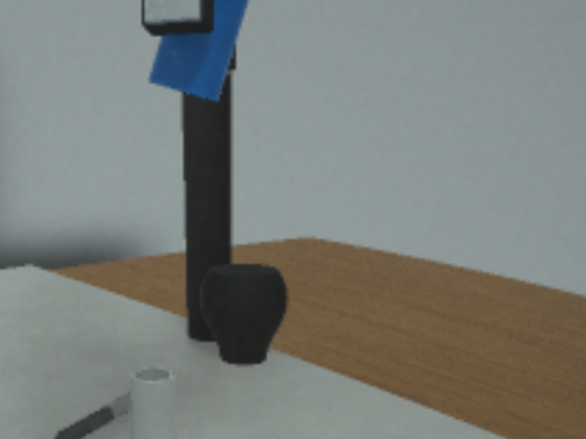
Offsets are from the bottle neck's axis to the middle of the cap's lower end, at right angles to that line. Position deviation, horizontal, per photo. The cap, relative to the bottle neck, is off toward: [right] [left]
Right

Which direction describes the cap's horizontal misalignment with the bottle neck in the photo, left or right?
Right

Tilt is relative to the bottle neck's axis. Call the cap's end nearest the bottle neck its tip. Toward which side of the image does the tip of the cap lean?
Left

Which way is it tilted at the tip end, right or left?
left

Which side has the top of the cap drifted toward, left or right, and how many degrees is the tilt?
Right, 18°

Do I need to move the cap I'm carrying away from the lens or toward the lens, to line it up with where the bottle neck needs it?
I need to move it away from the lens.

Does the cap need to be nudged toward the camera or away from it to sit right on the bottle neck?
Away from it
